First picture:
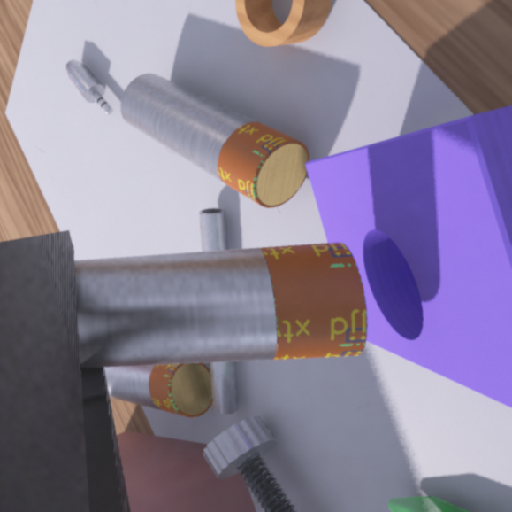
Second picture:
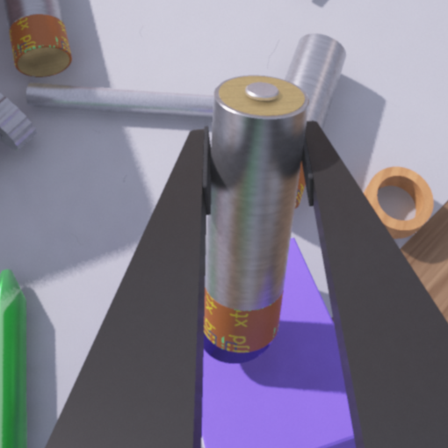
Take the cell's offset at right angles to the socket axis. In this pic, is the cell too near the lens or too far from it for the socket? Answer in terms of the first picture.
Too near
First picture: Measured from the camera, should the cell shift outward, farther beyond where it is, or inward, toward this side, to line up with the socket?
Outward
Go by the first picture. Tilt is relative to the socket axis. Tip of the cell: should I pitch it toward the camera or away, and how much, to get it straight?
Away, 2°
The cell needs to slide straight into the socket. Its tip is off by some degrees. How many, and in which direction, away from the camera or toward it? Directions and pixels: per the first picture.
2 degrees, toward the camera.
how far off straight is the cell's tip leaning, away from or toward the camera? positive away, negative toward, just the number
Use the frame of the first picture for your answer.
-2°
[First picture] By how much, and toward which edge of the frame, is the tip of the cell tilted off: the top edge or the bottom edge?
10° toward the bottom edge
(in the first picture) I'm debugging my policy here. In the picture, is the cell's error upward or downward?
Downward
